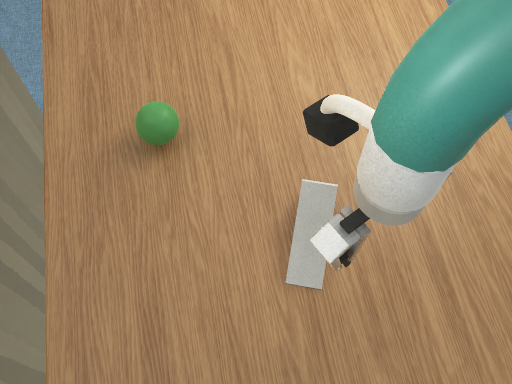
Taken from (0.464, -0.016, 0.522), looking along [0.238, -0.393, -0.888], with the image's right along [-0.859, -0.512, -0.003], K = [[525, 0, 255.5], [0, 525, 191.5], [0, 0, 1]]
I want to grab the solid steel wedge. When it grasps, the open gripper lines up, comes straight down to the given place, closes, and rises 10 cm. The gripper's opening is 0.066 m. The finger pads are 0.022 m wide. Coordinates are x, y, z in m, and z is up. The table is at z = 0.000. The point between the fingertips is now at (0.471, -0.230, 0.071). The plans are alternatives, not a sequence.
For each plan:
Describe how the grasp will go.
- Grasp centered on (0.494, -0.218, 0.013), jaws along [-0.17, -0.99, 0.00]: It slips out of the fingers as they lift.
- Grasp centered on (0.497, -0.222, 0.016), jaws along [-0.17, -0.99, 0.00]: It slips out of the fingers as they lift.
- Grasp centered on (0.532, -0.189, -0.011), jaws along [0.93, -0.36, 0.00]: A finger hits the solid steel wedge on the way in.
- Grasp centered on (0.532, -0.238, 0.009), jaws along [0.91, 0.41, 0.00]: It's held firmly, and lifts cleanly.
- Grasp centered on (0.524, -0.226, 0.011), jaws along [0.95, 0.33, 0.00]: It's held firmly, and lifts cleanly.
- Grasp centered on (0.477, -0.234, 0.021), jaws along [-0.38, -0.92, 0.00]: The fingers miss it, and close on air.
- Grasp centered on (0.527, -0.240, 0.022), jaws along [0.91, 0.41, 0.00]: It's held firmly, and lifts cleanly.
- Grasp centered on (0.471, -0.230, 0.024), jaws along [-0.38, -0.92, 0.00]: The fingers miss it, and close on air.
